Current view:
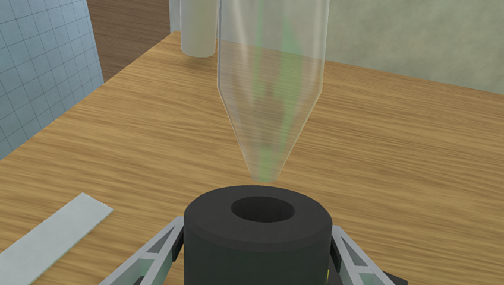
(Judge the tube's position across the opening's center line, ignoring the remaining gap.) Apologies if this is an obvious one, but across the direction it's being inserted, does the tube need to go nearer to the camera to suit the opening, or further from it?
further

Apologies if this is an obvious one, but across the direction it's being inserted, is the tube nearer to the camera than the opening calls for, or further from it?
nearer
